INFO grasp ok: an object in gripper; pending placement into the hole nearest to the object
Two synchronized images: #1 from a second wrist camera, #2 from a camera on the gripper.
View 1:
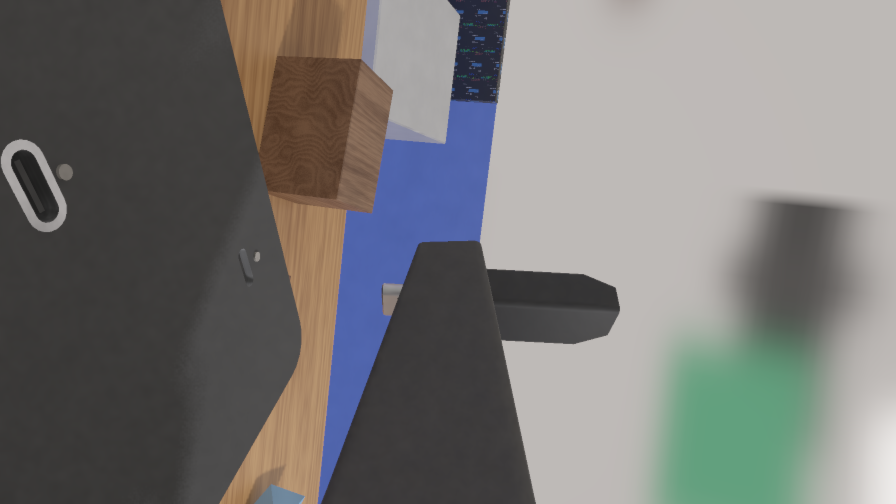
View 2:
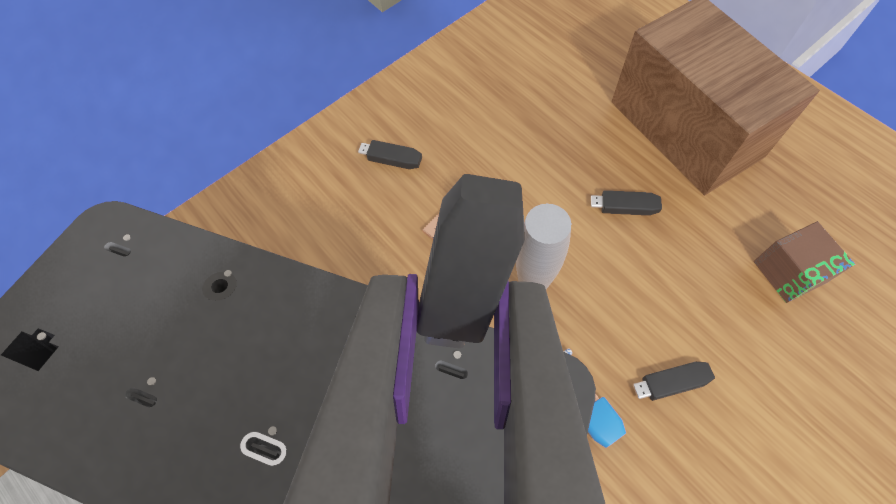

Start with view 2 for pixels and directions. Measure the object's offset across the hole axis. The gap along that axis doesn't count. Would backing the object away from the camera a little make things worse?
No

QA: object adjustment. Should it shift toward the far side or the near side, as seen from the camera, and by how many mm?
Far side, 6 mm

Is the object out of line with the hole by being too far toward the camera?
Yes

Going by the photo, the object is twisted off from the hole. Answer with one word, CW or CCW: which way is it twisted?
CCW

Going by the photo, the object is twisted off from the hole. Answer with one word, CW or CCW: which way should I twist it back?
CW

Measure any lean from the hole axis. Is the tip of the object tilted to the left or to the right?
The tip is tilted to the left.

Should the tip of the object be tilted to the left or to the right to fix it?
The tip should be tilted to the right.

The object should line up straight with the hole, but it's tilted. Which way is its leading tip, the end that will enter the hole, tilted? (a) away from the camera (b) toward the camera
b

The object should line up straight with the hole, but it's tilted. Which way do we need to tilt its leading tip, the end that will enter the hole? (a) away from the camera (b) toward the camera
a

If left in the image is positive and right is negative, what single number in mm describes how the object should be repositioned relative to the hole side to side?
-2 mm
